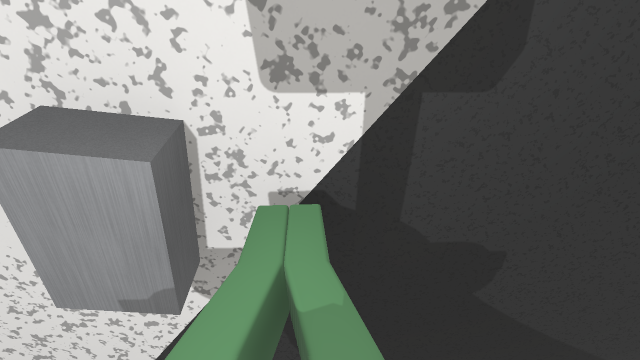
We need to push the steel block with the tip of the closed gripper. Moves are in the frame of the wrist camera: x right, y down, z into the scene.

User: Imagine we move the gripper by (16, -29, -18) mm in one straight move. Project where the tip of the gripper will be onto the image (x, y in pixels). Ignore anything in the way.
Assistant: (342, 140)

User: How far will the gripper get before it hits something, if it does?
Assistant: All the way

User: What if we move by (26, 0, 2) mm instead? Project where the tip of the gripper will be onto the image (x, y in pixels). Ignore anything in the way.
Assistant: (370, 231)

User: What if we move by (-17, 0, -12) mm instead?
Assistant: (231, 238)

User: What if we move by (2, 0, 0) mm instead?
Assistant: (298, 232)

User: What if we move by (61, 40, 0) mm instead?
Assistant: (473, 353)
